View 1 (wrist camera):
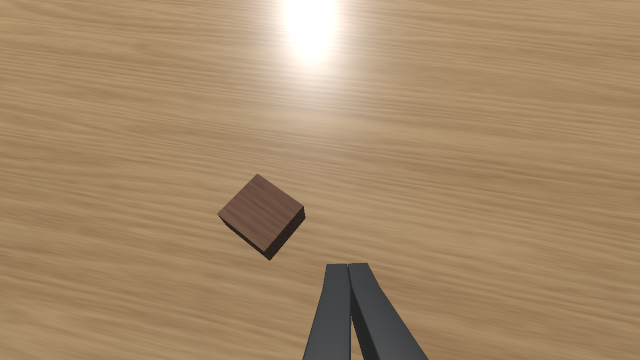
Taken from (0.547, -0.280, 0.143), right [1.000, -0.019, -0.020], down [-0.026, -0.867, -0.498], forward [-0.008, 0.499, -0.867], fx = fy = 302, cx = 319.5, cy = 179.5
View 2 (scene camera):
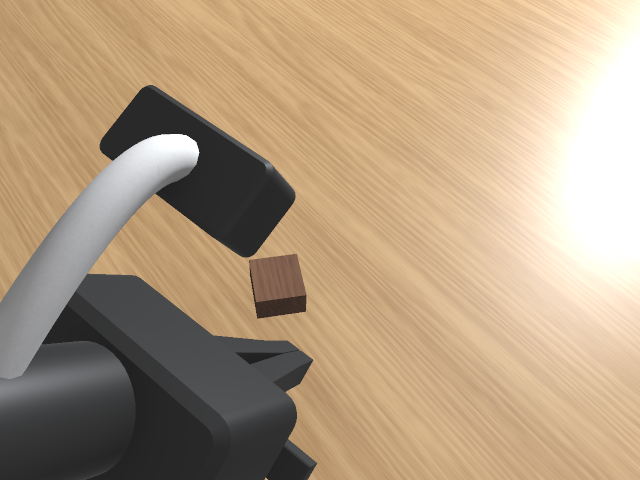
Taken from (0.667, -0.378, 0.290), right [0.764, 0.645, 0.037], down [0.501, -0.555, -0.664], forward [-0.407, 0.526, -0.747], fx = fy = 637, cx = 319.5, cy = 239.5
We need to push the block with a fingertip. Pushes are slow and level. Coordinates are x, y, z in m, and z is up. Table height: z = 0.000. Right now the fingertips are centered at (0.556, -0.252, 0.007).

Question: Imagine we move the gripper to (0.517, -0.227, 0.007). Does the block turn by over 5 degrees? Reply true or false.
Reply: true

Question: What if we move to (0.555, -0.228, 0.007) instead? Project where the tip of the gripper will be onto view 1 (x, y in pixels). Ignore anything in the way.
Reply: (340, 226)

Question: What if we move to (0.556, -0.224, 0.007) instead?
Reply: (343, 219)

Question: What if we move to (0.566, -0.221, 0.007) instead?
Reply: (363, 212)
